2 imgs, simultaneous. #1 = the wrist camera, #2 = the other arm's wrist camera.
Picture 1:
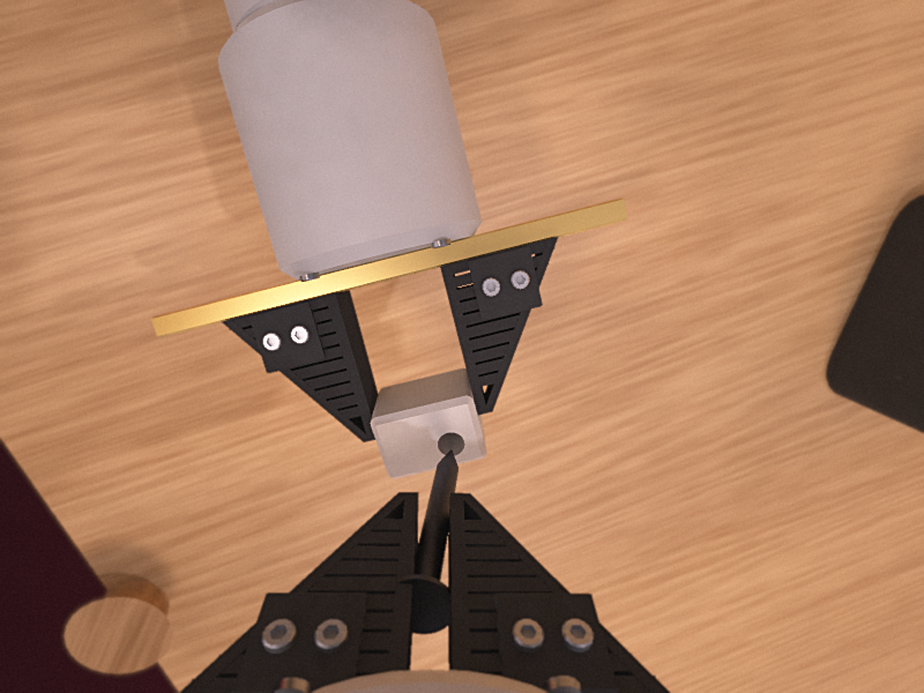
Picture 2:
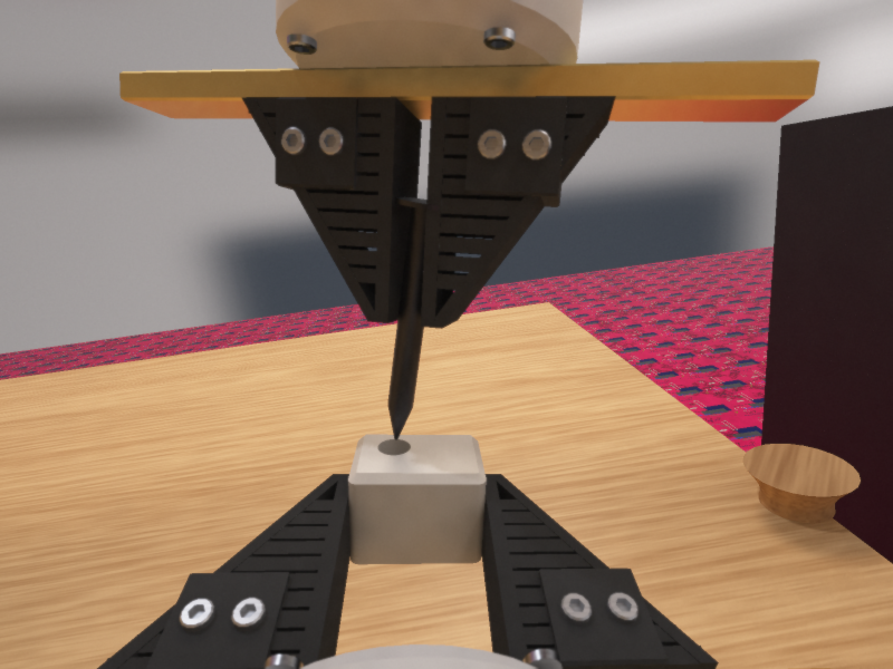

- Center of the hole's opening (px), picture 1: (451, 444)
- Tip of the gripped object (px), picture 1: (451, 451)
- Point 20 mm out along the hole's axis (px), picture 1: (452, 486)
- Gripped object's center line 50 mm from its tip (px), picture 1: (423, 588)
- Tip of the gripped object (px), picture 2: (396, 438)
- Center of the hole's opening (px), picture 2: (394, 447)
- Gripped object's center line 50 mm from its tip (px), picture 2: (423, 224)
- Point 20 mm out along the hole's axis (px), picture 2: (394, 366)
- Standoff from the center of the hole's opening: 1.4 mm
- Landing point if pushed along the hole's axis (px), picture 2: (396, 444)
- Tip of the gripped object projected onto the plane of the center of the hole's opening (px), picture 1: (451, 448)
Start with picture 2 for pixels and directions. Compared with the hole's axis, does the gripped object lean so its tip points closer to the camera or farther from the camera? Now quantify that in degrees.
Farther, 2°
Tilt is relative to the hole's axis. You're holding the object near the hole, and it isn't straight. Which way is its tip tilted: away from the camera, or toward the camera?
away
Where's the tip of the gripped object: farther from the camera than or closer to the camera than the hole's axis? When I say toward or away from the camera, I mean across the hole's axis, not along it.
Farther
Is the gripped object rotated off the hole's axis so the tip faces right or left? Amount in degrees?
Left, 6°
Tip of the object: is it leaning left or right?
Left.
